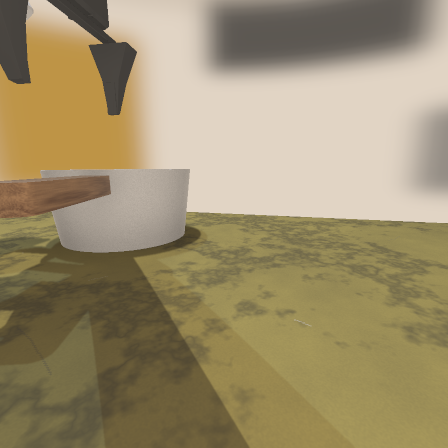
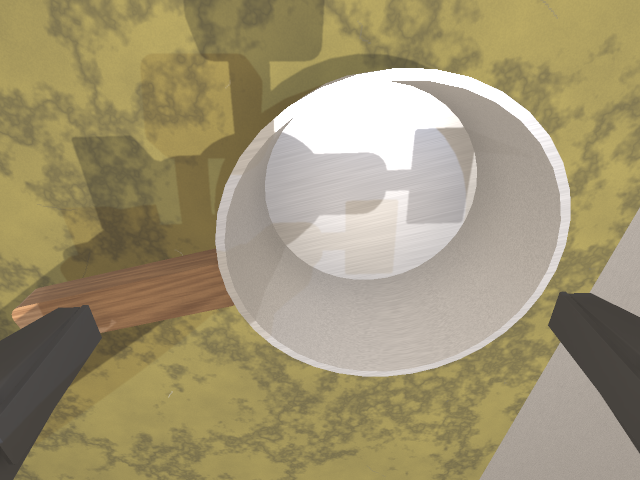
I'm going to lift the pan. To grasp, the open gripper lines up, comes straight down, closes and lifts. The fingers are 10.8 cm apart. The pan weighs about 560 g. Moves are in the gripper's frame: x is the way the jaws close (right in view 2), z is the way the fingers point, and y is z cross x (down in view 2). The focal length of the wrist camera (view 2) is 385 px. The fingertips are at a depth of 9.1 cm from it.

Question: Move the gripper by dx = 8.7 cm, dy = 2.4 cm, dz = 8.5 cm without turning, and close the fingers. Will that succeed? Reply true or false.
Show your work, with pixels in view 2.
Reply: Open fingertips: [393, 230] and [629, 223]
Their height above the table: 3.9 cm
Way in: clear.
The fingers overlap it by 2.8 cm from their tips.
Width at the pads: 0.6 cm
Once gripped, the pads press on it about 5° from head-on.
Weight: about 560 g
Center of mass: [364, 214], 7.0 cm horizontally from the middle of where it's gripped
The pads can hold that.
Answer: true

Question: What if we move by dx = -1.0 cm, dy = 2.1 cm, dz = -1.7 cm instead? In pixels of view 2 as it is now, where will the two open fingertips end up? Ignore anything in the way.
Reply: [43, 443] and [520, 431]

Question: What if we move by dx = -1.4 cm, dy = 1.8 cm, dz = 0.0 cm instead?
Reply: [64, 374] and [479, 362]

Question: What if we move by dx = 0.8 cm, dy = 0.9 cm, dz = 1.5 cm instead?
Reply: [159, 307] and [543, 297]

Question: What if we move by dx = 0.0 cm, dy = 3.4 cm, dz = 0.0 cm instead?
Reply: [132, 413] and [518, 403]

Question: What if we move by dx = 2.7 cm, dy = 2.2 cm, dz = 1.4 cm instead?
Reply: [233, 344] and [599, 334]
